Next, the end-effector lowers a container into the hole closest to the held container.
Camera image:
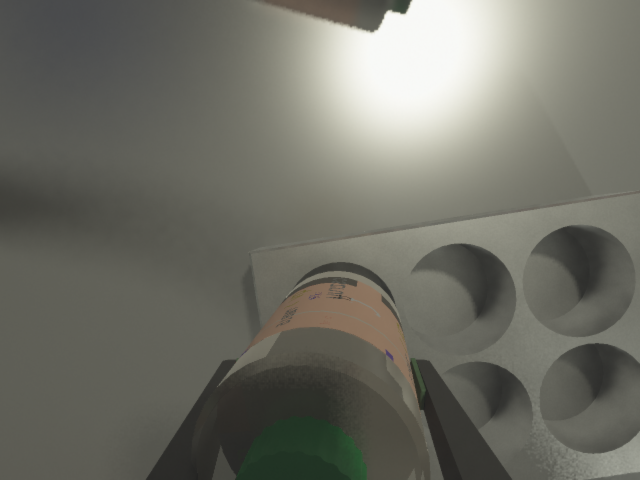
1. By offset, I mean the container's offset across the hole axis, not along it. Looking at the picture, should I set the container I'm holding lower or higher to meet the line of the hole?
lower

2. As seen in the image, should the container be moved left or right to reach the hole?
Right

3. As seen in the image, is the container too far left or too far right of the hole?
Too far left

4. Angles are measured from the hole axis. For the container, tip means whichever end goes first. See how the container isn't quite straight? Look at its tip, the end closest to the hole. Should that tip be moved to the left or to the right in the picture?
Left

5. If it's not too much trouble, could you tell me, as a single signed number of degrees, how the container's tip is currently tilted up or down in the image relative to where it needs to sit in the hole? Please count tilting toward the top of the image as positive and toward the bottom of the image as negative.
+5°
